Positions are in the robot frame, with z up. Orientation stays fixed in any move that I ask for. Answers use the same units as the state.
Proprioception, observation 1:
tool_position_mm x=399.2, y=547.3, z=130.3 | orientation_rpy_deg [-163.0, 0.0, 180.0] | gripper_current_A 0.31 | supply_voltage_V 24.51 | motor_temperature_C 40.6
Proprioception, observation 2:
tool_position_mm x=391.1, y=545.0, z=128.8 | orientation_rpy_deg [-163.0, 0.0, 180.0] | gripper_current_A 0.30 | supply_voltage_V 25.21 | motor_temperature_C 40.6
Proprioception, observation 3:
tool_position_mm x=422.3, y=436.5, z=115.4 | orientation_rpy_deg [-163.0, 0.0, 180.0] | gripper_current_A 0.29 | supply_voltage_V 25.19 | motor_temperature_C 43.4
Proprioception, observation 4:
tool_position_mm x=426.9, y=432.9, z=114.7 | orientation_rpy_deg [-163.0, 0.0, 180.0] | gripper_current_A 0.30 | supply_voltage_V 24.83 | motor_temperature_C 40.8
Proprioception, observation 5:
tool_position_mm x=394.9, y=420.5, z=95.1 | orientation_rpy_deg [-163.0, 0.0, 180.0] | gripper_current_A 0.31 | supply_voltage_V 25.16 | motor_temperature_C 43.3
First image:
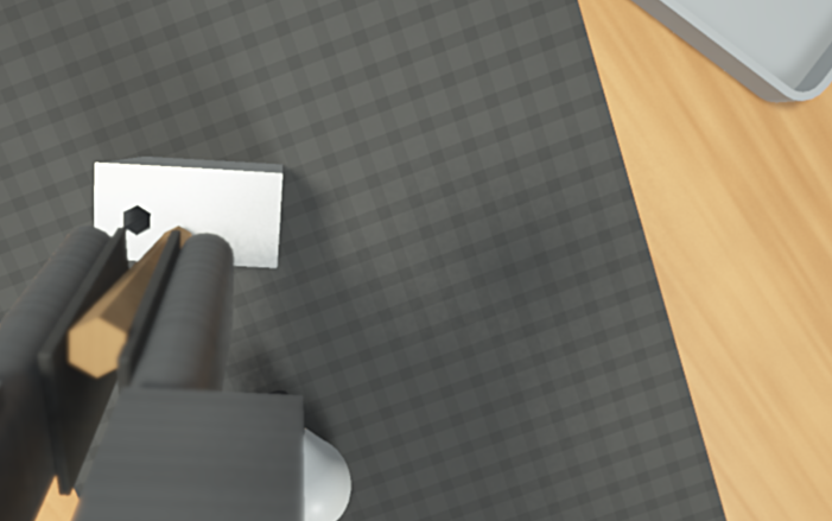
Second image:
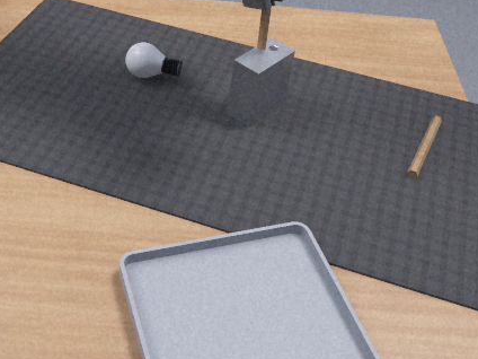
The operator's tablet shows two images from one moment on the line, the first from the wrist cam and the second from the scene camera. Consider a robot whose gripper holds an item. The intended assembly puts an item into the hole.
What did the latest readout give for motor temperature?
43.3 C
